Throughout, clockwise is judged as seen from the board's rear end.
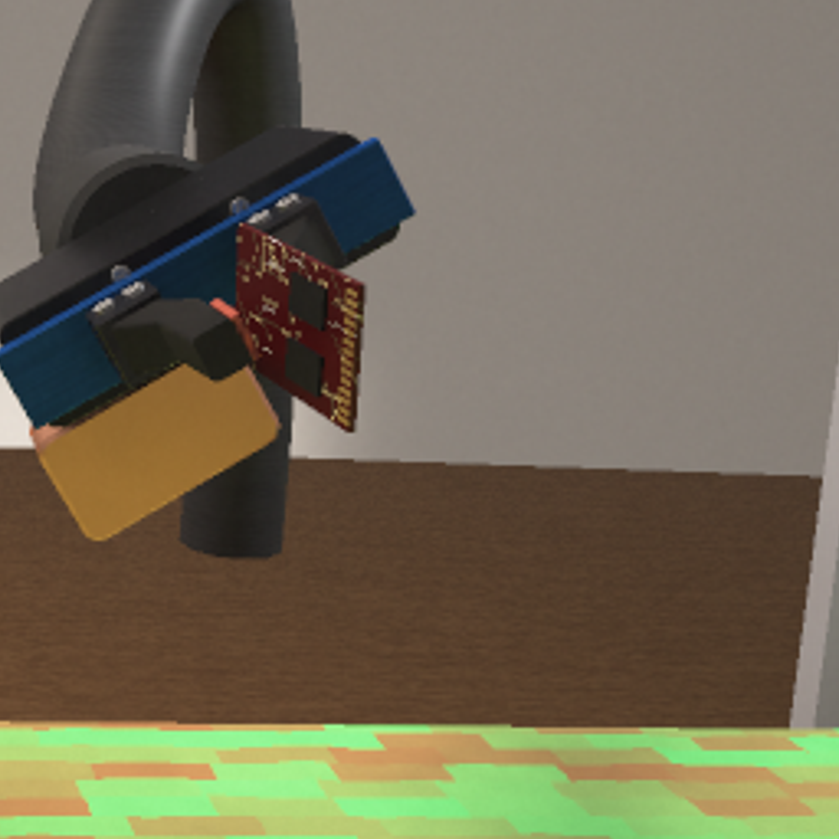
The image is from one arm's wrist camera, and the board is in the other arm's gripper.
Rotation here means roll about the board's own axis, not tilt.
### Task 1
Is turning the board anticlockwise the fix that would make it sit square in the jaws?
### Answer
no
